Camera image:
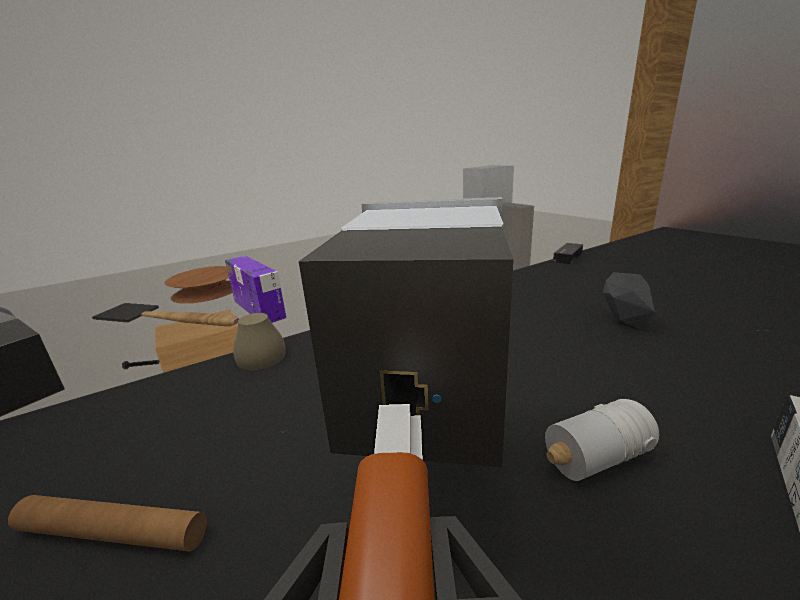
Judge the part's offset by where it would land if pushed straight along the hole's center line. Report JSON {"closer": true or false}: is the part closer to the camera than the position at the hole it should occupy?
{"closer": false}
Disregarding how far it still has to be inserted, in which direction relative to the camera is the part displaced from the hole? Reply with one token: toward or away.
away
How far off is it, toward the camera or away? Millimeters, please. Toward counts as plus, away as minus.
-2.9 mm
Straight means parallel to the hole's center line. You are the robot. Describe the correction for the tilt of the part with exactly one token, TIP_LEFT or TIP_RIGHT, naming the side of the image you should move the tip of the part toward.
TIP_RIGHT
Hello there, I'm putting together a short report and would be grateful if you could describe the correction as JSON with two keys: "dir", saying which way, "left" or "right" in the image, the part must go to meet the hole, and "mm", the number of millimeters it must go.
{"dir": "left", "mm": 0.8}
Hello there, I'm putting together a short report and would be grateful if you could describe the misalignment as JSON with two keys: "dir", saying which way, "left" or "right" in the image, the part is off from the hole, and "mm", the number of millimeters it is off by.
{"dir": "right", "mm": 0.8}
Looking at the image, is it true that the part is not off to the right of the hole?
No
